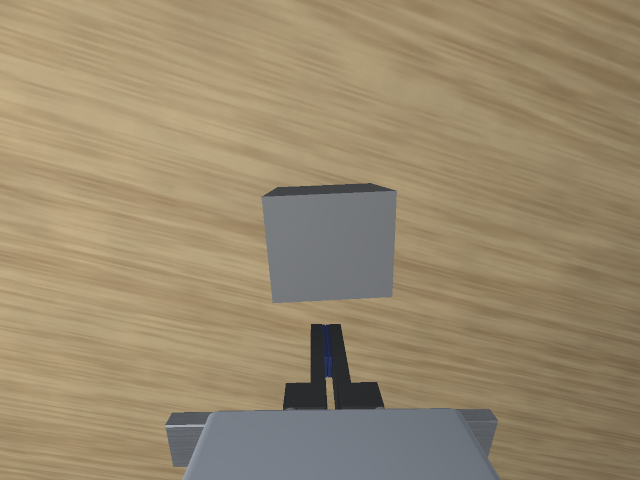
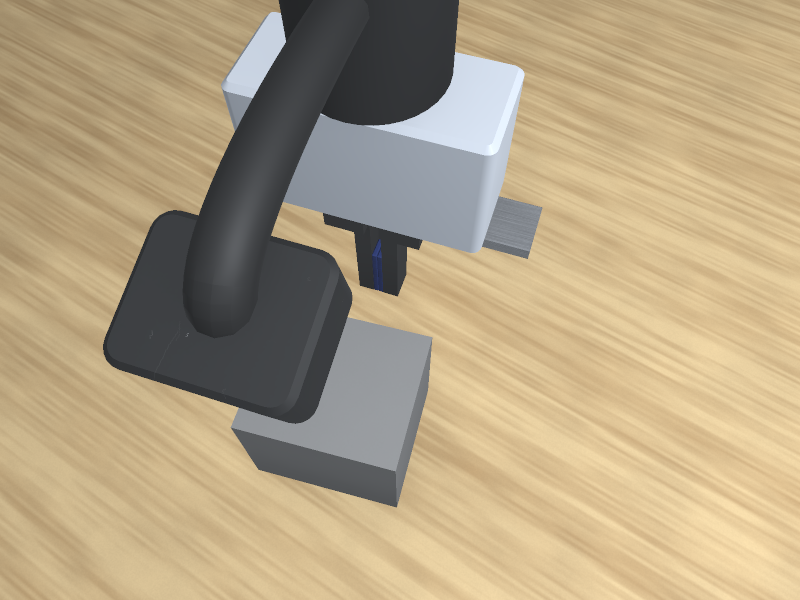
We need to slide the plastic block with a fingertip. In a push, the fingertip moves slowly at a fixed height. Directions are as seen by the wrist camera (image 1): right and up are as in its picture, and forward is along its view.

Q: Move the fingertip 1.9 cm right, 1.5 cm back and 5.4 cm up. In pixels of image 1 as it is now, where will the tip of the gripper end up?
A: (357, 252)

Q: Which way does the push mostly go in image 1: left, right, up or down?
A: up

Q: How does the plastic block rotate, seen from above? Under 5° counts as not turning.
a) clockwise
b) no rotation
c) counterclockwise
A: c

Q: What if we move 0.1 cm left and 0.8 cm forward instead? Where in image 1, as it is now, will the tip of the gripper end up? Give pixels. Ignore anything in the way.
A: (323, 328)

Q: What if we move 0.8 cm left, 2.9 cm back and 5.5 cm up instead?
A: (311, 250)

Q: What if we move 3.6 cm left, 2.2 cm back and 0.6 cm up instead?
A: (262, 337)

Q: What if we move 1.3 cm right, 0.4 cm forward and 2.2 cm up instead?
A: (344, 298)

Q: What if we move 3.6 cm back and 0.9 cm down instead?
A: (327, 377)

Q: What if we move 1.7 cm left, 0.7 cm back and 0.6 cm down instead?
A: (299, 346)
